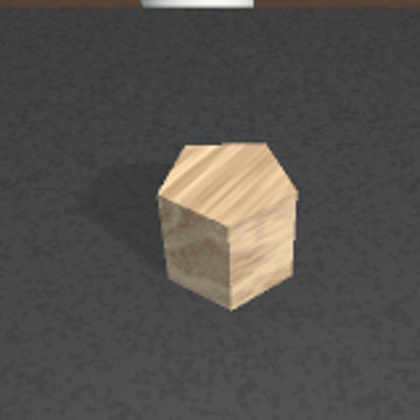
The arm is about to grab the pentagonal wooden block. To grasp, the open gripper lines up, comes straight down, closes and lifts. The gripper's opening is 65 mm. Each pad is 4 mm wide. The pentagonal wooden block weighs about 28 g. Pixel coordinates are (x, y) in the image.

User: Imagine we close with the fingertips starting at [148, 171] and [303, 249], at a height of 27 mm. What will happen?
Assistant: It's held firmly, and lifts cleanly.
